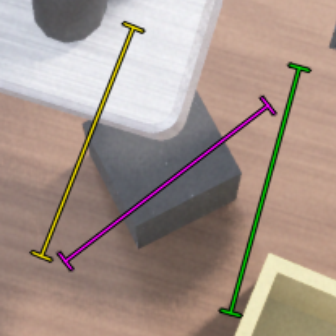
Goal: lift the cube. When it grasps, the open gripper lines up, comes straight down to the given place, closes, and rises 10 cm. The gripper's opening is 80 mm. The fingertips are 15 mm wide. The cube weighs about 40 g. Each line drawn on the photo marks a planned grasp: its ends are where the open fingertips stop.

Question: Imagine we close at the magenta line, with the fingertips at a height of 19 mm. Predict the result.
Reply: It's held firmly, and lifts cleanly.
